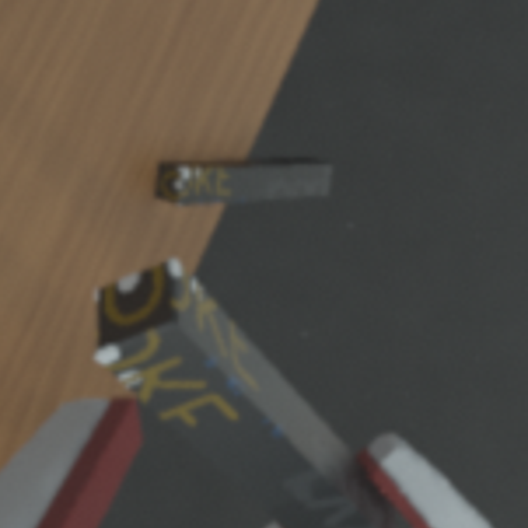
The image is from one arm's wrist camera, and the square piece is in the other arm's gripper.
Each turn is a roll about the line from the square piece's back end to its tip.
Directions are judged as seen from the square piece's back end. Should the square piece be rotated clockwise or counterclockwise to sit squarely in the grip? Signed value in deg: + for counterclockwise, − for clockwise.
-22.8
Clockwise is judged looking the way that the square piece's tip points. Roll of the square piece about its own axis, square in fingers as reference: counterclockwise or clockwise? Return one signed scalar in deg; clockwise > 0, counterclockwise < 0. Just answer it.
-22.8
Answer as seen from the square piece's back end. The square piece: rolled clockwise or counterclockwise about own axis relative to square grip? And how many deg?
22.8° counterclockwise
